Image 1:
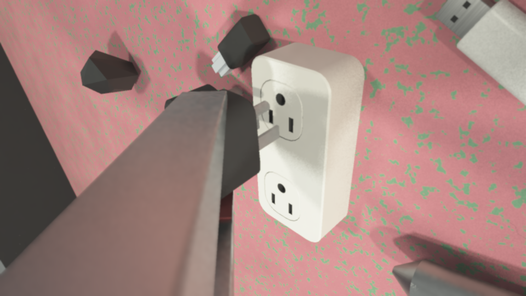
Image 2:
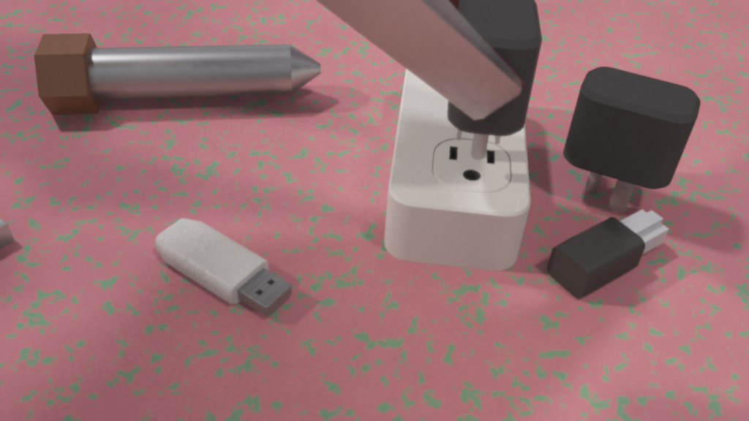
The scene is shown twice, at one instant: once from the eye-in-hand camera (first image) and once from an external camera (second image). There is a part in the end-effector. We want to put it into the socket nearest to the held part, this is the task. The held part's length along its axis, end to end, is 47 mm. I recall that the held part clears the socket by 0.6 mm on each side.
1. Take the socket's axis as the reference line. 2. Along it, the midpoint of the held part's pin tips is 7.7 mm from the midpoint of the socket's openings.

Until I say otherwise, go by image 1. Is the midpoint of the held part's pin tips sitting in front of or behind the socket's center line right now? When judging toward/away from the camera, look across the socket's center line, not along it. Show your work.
Image 1: tip at x=267, y=116, socket at x=280, y=111
Image 2: tip at x=477, y=146, socket at x=471, y=164
Let g be the gap along the axis, d the offset away from image 1's camera, and s the offset downward in image 1
s ≈ -0.5 mm
In image 1 it looks 6.3 mm out along the axis: 0.76 g + 0.65 d = 6.3
In image 2 it looks 0.9 mm across the axis (right is positive): 0.73 d - 0.68 s = 0.9
Solving: g = 7.6 mm, d = 0.8 mm
Final answer: behind
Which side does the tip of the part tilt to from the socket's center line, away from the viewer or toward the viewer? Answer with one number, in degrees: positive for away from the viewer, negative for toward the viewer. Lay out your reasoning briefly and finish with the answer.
Tip at x=267, y=116
20 mm back along its center line: x=234, y=135
If it were straight, that would be at x=234, y=133
The difference has a component of 0.7 px away from the viewer
At about 1.28 px/mm, that's 0.7 / 1.28 = 0.5 mm
Its back end leans asin(0.5 / 20) = 1° that way, so its tip points toward the viewer
Final answer: -1
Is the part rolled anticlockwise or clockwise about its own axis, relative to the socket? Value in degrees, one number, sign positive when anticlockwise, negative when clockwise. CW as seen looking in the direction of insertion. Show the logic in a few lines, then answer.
Across its tip, its midline runs from x=266, y=100 to x=268, y=131
Matched to the socket, that would run from x=266, y=100 to x=268, y=131
So it's rolled about 0°
Final answer: 0
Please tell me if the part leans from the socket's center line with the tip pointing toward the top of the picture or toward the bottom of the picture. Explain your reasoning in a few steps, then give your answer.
Tip at x=267, y=116
20 mm back along its center line: x=234, y=135
If it were straight, that would be at x=234, y=133
The difference has a component of 1.8 px toward the bottom of the picture
At about 2.39 px/mm, that's 1.8 / 2.39 = 0.8 mm
Its back end leans asin(0.8 / 20) = 2° that way, so its tip points toward the top of the picture
Final answer: up
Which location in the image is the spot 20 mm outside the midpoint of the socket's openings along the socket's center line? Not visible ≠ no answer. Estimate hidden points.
x=249, y=127
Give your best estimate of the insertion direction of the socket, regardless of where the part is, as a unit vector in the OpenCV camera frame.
[0.70, -0.41, 0.58]
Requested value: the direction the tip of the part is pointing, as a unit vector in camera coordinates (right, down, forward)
[0.70, -0.45, 0.56]
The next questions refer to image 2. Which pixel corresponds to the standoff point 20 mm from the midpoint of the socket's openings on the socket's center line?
x=480, y=114
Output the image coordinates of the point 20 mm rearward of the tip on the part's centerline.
x=486, y=92
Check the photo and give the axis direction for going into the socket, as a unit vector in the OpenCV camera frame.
[-0.05, 0.74, 0.67]
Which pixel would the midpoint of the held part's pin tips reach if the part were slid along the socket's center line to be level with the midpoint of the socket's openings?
x=474, y=164
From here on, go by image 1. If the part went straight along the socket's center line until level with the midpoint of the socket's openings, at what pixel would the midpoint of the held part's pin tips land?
x=279, y=110
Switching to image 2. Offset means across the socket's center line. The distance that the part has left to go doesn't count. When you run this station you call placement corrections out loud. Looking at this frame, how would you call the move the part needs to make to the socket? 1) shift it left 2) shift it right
1
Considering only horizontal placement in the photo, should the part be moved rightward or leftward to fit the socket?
It should be moved leftward.
